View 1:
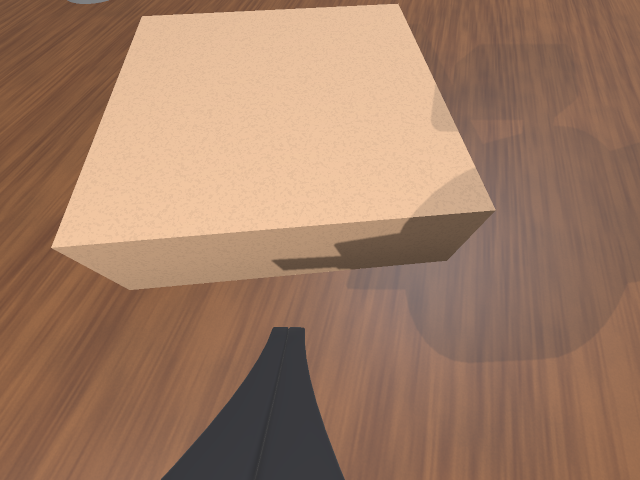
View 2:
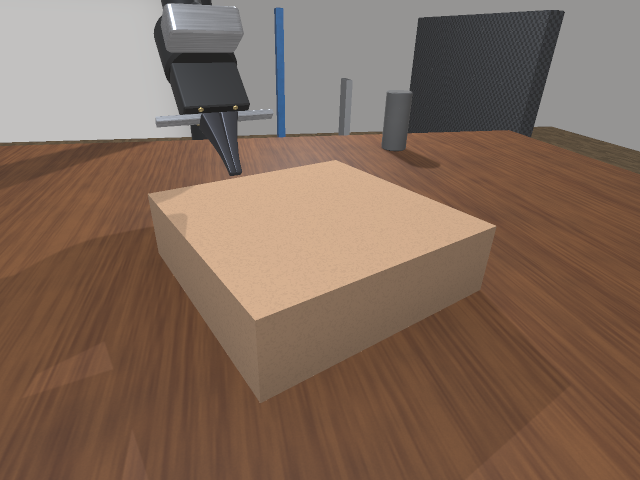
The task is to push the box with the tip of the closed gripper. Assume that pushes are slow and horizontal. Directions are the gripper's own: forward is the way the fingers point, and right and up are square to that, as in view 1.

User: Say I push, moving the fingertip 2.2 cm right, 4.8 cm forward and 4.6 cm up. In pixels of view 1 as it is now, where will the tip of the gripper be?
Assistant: (342, 190)

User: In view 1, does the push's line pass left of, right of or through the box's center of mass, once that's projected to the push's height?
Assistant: Right of it

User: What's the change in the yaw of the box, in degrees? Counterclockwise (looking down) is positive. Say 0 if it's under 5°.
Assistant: 8
